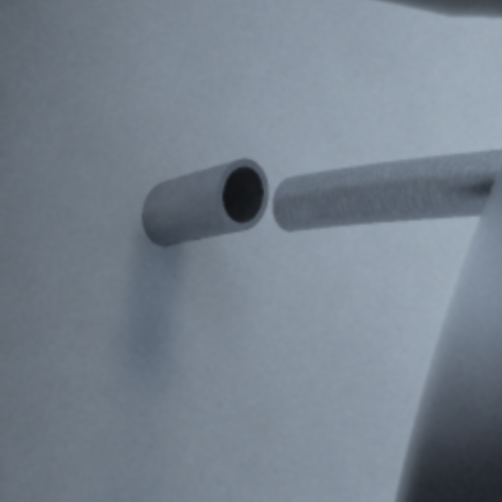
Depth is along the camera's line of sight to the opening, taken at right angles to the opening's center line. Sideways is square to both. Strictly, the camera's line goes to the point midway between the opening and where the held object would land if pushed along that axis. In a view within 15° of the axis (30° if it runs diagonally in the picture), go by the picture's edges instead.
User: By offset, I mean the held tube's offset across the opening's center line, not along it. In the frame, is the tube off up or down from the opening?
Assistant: down

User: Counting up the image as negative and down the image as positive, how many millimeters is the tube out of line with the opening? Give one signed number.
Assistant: +2.9 mm

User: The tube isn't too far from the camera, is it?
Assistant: No, it isn't.

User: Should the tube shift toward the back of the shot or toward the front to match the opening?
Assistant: Toward the back
